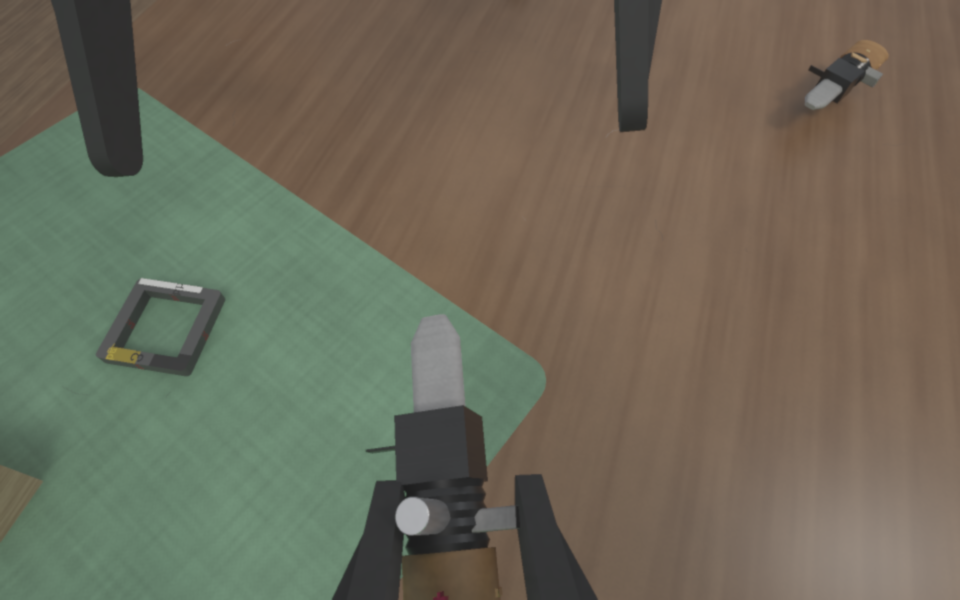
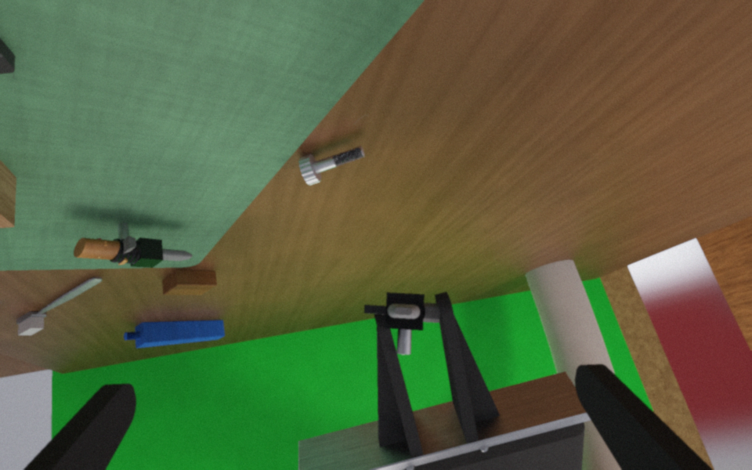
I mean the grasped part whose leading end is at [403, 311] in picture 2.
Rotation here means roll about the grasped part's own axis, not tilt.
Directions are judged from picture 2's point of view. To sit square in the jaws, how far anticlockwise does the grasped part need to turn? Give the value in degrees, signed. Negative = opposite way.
+17.5
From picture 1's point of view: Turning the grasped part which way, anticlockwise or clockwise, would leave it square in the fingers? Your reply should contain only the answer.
Clockwise
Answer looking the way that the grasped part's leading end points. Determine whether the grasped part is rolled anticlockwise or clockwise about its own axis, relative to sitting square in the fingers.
Anticlockwise
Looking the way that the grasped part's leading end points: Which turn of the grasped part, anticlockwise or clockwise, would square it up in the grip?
Clockwise
